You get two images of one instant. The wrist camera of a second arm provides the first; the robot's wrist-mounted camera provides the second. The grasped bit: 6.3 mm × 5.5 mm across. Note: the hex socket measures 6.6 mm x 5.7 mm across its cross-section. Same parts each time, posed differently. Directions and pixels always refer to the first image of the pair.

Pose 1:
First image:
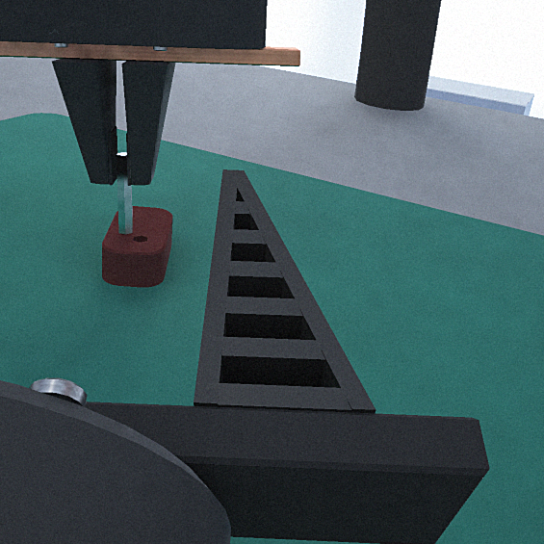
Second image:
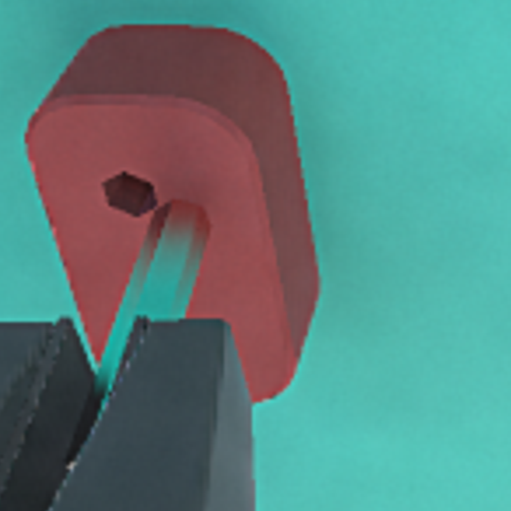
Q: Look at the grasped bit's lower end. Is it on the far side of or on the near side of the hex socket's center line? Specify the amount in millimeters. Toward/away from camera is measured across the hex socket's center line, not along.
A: 2.5 mm to the far side
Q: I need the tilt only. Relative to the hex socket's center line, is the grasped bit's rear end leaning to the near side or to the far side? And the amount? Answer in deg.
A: 5.3 degrees to the far side
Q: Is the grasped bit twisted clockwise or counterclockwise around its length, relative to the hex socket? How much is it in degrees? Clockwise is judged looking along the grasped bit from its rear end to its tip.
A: 6.8 degrees counterclockwise
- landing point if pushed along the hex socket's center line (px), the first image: (125, 236)
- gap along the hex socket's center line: 1.6 mm

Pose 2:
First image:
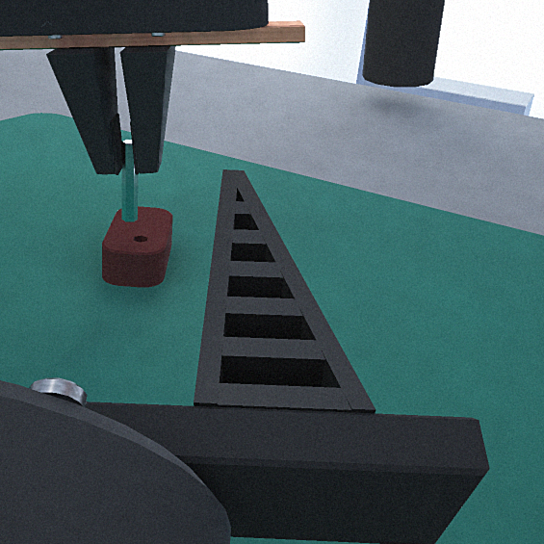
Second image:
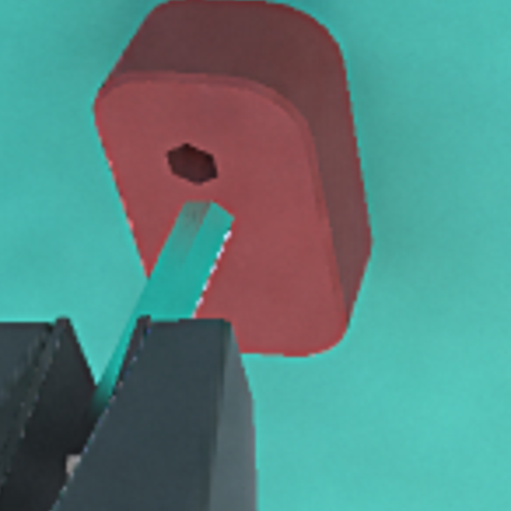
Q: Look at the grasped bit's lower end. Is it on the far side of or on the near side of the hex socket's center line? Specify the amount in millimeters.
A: 1.0 mm to the far side
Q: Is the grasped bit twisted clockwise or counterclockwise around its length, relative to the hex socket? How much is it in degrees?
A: 21.9 degrees clockwise
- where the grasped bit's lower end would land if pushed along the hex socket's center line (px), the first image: (129, 237)
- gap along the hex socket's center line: 7.9 mm
